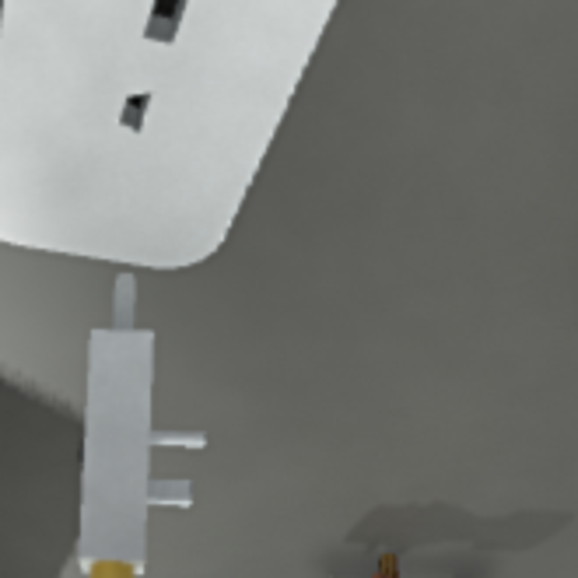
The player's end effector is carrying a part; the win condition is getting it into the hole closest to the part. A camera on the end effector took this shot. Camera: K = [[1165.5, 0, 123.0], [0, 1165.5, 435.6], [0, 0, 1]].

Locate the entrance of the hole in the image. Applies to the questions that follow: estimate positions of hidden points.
[134, 112]
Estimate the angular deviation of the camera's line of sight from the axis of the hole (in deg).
43°
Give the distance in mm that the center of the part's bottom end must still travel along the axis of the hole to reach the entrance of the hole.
25.7 mm
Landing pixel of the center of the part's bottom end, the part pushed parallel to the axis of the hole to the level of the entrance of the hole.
[128, 126]
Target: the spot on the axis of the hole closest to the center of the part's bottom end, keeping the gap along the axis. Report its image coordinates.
[132, 266]
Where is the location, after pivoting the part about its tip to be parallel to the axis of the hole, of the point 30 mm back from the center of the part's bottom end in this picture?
[121, 499]
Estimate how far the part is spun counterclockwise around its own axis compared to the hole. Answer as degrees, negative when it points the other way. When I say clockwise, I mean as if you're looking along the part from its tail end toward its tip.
14
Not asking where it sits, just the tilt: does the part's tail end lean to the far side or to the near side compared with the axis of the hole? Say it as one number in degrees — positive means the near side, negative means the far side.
-16
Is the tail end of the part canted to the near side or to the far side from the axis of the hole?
Far side
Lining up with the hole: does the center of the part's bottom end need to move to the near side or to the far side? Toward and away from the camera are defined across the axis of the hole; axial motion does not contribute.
Near side
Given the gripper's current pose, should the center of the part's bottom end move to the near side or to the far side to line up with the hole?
Near side
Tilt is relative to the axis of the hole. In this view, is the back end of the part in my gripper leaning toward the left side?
Yes
